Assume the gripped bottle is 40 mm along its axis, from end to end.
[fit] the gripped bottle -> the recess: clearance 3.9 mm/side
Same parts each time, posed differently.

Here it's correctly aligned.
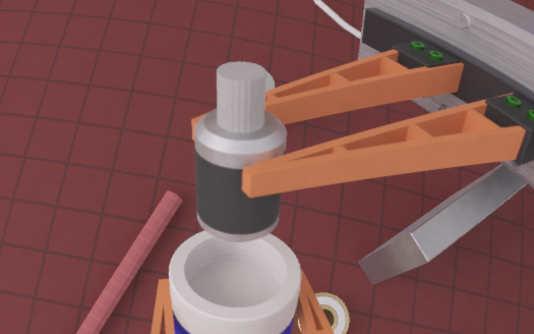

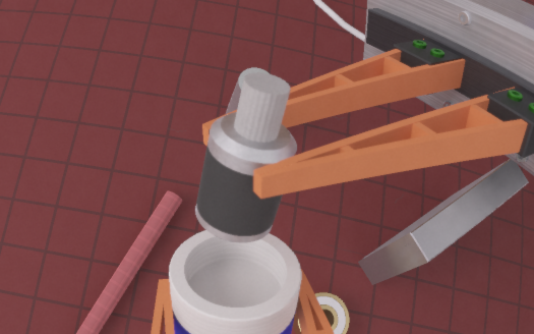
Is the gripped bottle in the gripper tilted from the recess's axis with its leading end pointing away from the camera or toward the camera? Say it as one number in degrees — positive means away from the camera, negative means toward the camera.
1.1
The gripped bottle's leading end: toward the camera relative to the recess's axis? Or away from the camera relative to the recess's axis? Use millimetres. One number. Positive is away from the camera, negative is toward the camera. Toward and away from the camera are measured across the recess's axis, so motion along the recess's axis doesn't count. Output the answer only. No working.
4
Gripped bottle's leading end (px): (232, 220)
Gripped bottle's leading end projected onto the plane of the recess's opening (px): (231, 257)

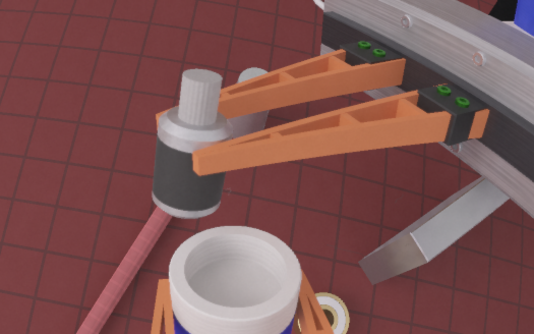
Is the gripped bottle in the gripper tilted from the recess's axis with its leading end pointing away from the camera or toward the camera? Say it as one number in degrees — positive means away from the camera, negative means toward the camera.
-3.8
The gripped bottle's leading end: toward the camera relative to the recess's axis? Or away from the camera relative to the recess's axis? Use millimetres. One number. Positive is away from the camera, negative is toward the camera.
22
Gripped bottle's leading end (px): (185, 202)
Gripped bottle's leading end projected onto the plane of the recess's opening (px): (186, 216)

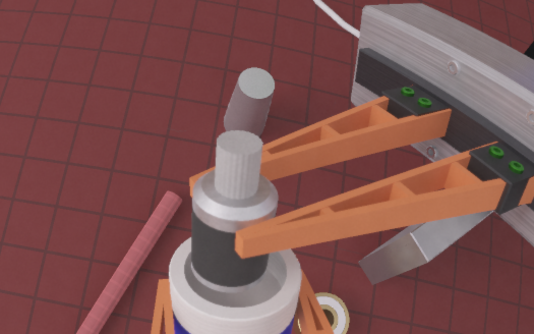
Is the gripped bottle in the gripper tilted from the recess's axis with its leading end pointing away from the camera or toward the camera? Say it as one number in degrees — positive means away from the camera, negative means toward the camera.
0.6
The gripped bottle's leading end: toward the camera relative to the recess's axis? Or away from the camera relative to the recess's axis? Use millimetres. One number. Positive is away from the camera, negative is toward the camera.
-1
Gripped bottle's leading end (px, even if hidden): (228, 269)
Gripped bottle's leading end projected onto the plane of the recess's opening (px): (228, 270)

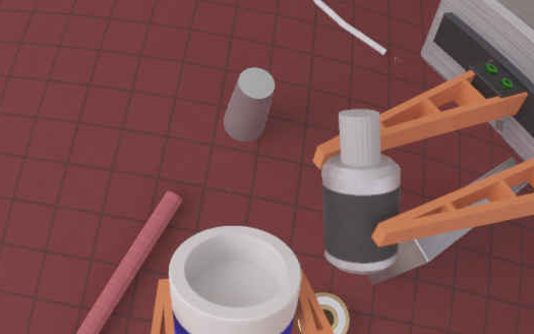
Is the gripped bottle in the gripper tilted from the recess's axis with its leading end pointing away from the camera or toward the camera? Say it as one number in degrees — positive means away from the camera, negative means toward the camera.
-15.8
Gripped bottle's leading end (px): (361, 260)
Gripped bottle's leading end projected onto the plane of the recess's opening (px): (358, 269)

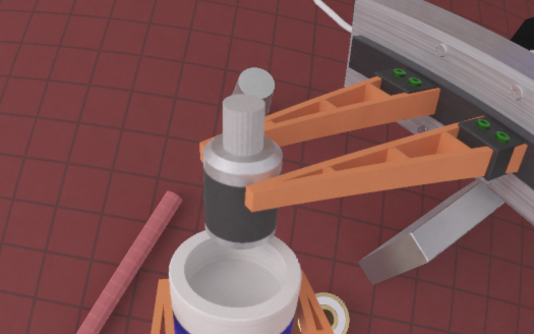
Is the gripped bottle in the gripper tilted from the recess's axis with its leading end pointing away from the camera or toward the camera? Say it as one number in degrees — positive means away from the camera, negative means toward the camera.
-0.5
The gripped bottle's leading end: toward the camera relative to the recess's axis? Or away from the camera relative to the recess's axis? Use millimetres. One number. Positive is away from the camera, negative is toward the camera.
12
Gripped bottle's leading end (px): (240, 230)
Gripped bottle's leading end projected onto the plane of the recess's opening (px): (240, 237)

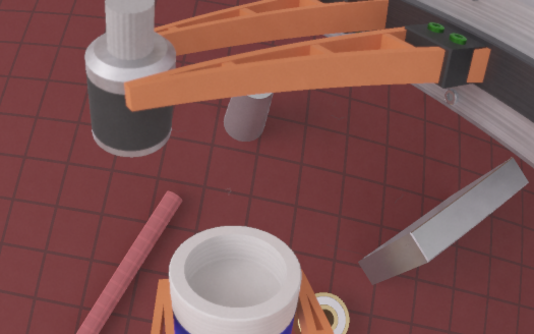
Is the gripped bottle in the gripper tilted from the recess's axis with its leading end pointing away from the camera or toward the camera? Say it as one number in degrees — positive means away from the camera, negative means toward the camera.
15.5
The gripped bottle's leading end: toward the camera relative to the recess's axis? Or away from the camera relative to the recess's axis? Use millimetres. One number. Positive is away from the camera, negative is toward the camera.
19
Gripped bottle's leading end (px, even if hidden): (131, 133)
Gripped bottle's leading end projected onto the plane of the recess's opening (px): (143, 227)

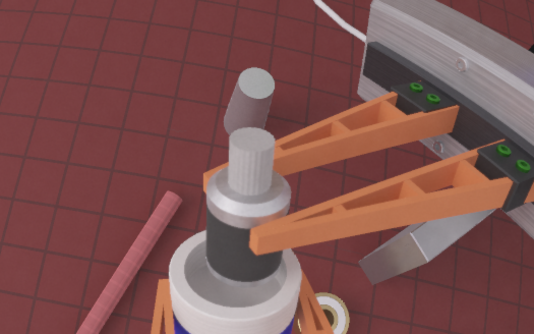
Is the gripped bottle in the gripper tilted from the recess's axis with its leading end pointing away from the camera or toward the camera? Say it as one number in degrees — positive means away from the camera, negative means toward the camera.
1.6
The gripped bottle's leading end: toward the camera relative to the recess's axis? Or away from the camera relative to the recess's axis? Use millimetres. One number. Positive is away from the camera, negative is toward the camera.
1
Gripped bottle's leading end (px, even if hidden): (243, 264)
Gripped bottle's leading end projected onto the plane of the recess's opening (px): (243, 265)
